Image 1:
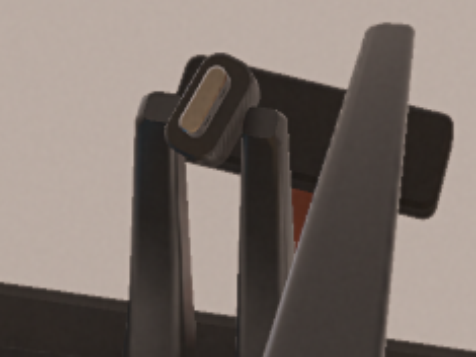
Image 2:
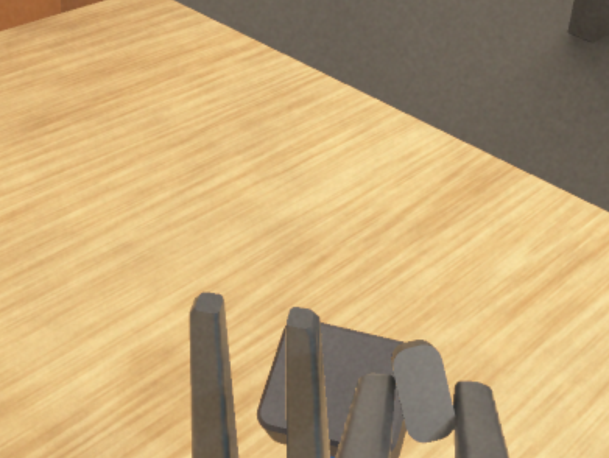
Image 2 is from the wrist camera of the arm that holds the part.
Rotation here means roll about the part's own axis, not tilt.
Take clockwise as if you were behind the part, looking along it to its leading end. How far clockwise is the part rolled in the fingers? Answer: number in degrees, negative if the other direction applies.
-18.0
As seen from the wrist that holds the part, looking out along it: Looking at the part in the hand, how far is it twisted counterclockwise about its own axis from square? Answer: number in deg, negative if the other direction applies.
18.0
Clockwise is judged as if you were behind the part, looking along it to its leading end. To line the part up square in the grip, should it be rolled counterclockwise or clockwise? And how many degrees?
18.0° clockwise
